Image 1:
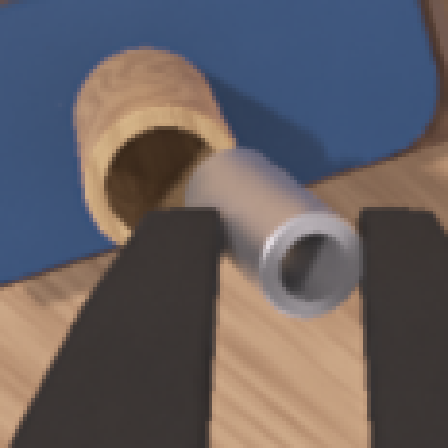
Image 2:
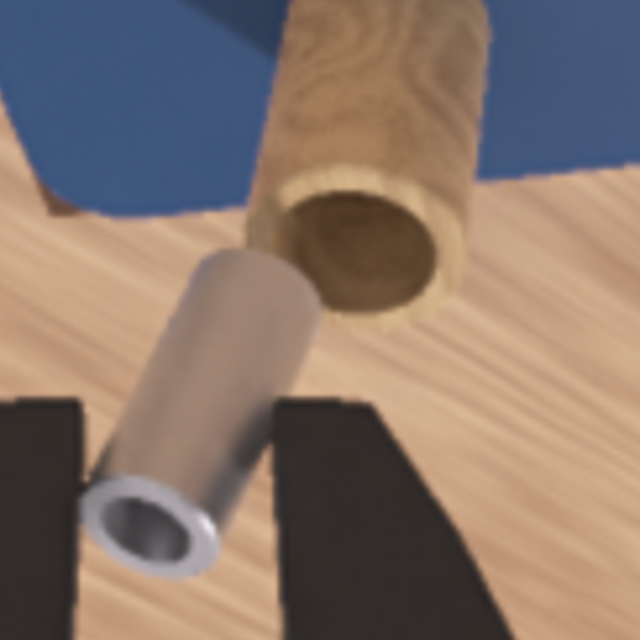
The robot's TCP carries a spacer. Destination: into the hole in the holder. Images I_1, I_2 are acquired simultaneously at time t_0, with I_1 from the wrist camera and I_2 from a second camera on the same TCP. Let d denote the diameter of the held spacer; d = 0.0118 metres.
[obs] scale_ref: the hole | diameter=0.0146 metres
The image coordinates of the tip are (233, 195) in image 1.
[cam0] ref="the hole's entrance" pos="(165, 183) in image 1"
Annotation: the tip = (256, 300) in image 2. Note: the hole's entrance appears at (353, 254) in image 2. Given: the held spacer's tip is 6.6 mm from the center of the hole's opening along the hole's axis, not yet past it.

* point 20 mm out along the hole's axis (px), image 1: (181, 240)
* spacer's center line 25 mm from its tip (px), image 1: (310, 263)
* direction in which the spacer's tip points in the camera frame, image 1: [-0.35, -0.29, 0.89]
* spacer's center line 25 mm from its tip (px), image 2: (151, 520)
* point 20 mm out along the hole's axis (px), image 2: (326, 426)
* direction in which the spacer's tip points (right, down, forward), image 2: [0.35, -0.70, 0.62]
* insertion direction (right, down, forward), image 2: [0.16, -0.73, 0.67]
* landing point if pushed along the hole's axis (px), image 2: (267, 246)
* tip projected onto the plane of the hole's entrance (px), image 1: (226, 178)

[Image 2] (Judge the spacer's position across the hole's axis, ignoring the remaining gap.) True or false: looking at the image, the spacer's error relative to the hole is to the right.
False

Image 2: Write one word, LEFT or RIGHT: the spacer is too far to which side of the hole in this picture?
LEFT
